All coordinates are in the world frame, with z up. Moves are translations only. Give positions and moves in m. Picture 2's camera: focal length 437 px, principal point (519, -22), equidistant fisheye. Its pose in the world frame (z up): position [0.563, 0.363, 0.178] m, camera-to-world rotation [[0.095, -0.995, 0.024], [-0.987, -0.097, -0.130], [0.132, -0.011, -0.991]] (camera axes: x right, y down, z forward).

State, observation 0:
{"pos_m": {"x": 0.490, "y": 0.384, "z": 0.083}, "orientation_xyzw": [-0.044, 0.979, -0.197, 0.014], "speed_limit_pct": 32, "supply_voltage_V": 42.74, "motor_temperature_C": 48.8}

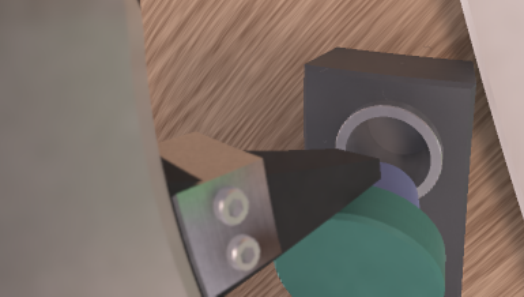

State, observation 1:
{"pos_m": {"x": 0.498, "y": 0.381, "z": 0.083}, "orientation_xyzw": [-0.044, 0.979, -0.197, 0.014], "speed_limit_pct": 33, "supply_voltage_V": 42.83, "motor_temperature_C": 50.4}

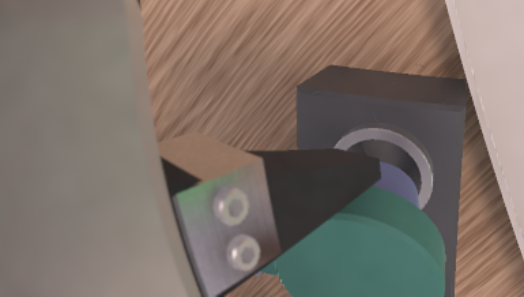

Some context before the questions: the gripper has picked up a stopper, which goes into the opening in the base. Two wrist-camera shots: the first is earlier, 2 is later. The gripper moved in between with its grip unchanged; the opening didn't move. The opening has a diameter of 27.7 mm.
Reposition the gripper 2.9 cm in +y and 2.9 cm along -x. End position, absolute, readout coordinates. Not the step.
{"x": 0.469, "y": 0.410, "z": 0.083}
